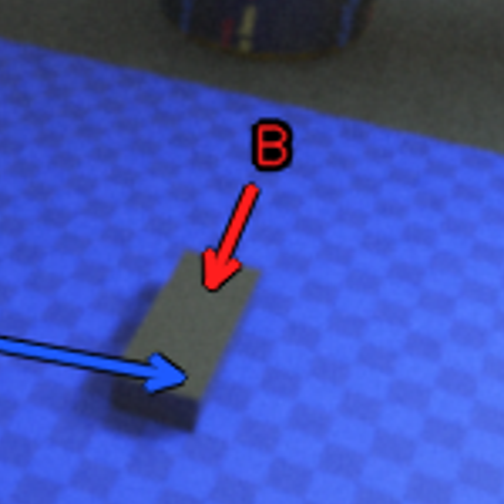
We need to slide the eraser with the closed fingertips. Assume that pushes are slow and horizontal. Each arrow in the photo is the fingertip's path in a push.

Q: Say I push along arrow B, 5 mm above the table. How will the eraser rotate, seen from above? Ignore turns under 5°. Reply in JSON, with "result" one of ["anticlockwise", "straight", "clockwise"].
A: {"result": "straight"}
